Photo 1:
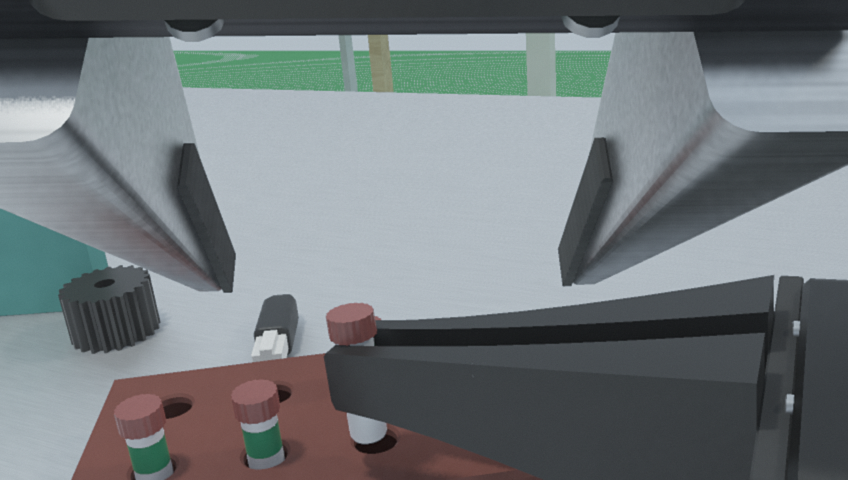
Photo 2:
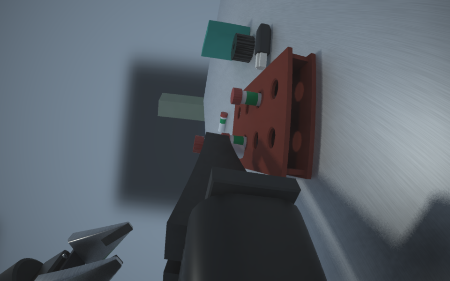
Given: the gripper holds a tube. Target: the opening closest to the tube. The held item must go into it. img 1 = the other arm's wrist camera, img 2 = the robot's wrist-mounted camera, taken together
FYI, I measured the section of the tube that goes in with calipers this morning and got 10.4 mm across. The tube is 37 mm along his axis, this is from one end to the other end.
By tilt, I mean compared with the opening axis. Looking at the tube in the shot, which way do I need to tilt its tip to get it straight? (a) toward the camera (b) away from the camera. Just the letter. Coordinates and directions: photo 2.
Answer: b

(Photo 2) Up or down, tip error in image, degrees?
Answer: Down 4°

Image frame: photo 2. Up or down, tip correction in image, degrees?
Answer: Up 4°

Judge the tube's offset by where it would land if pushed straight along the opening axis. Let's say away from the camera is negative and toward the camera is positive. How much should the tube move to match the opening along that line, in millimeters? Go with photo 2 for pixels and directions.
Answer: +1 mm

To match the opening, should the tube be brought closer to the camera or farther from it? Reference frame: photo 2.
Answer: Closer

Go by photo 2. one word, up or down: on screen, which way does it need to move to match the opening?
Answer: up
